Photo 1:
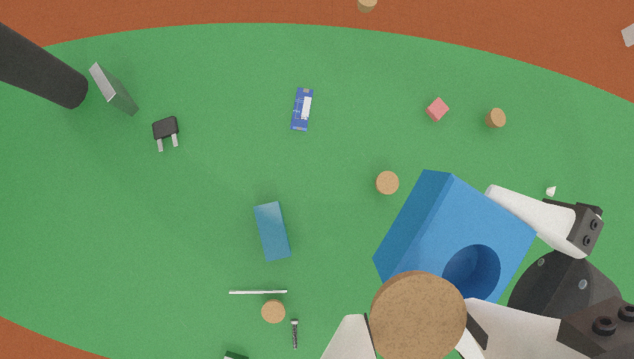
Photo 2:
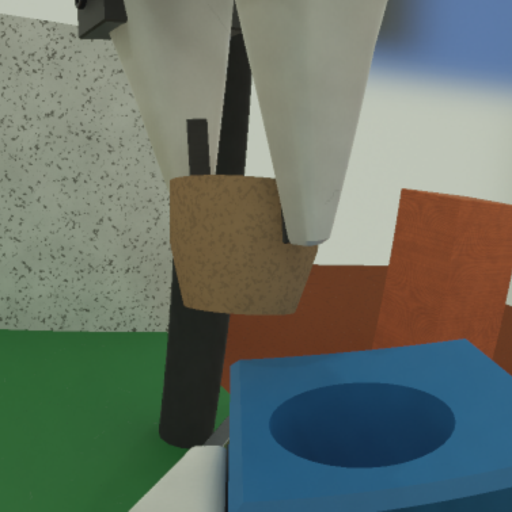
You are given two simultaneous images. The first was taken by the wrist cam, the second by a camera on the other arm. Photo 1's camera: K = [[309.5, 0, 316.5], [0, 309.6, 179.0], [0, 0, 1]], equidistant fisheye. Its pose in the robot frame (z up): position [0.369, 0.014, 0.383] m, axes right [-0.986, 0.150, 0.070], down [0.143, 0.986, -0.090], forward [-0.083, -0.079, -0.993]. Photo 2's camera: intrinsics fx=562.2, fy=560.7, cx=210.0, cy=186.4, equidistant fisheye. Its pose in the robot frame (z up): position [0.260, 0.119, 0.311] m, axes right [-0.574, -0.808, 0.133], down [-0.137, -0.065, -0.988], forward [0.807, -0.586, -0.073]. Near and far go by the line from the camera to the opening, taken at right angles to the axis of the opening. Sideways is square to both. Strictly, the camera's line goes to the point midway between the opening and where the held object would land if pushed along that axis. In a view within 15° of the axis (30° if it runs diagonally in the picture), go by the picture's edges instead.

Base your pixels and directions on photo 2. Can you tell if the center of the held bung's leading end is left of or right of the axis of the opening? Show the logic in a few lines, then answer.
Leading end at (239, 308), opening at (362, 419)
Gap along the axis ≈ 11.7 mm
Pushed straight in, it lands at (242, 366)
Its miss has a component of 117.8 px left
Scale that way ≈ 5.93 px/mm
Offset = 117.8 / 5.93 = 19.9 mm
=> left

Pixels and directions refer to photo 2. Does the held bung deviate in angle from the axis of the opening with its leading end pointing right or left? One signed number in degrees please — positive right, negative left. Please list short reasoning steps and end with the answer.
Leading end at (239, 308)
20 mm back along its center line: (246, 201)
If it were straight, that would be at (233, 201)
The difference has a component of 11.2 px right
At about 5.45 px/mm, that's 11.2 / 5.45 = 2.1 mm
Its back end leans asin(2.1 / 20) = 6° that way, so its leading end points left
=> -6

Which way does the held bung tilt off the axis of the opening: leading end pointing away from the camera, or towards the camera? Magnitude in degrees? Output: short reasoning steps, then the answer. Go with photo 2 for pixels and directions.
If it were straight, the held bung would be seen about 74° from end-on
It's seen about 85° from end-on
Its back end leans 85 - 74 = 11° away from the camera, so its leading end points towards the camera
=> 11° towards

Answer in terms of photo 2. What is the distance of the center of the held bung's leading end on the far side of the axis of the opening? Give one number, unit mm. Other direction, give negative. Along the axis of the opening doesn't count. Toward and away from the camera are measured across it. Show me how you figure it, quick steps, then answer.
Photo 2: leading end at (239, 308), opening at (362, 419)
Photo 1: leading end at (407, 302), opening at (472, 277)
Let g be the gap along the axis, d the offset away from photo 2's camera, and s the offset to the right in photo 2
s ≈ -19.9 mm
In photo 2 it looks 20.0 mm out along the axis: 0.89 g + 0.46 d + 0.06 s = 20.0
In photo 1 it looks -11.5 mm out along the axis: 0.57 g - 0.82 d - 0.06 s = -11.5
Solving: g = 11.6 mm, d = 23.6 mm
=> 23.6
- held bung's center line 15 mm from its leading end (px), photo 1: (414, 315)
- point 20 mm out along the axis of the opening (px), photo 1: (494, 296)
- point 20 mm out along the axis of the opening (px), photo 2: (363, 291)
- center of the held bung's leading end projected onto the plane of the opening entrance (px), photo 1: (400, 289)
